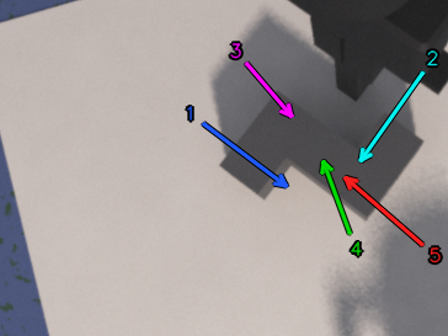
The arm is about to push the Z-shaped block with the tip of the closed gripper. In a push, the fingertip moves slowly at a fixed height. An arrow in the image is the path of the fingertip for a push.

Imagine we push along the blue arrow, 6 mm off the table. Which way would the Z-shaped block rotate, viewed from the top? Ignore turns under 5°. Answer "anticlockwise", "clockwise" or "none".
anticlockwise
